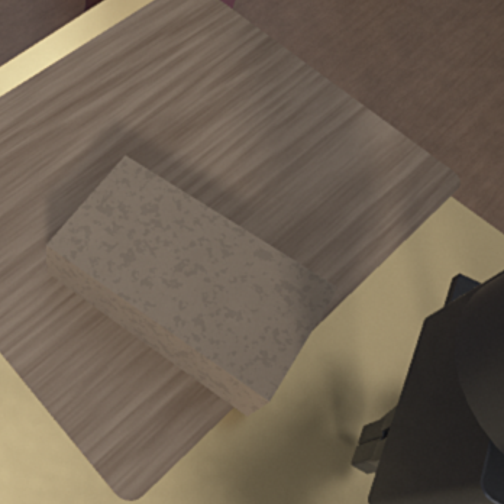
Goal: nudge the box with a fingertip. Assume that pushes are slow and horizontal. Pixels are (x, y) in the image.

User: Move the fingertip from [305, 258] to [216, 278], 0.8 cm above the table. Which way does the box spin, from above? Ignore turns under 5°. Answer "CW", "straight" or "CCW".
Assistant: CW
